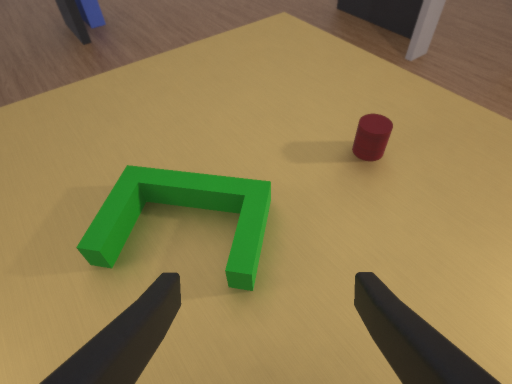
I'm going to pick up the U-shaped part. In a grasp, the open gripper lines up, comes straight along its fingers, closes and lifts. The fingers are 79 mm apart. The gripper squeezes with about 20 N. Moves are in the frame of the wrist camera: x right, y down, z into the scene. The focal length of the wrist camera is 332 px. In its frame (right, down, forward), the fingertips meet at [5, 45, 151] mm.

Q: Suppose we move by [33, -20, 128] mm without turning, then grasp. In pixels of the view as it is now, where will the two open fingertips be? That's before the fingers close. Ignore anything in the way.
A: [254, 222] and [349, 221]

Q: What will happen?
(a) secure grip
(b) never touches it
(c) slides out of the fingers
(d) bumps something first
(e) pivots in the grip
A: d

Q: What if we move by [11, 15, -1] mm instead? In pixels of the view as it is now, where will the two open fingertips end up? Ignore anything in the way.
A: [204, 325] and [380, 325]

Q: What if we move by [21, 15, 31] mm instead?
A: [231, 300] and [376, 300]

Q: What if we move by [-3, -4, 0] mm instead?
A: [174, 281] and [348, 281]

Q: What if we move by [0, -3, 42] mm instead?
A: [196, 263] and [333, 263]

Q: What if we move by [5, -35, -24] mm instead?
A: [179, 219] and [385, 217]

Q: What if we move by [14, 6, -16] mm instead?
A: [205, 316] and [400, 317]

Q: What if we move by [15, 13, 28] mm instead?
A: [220, 298] and [366, 299]
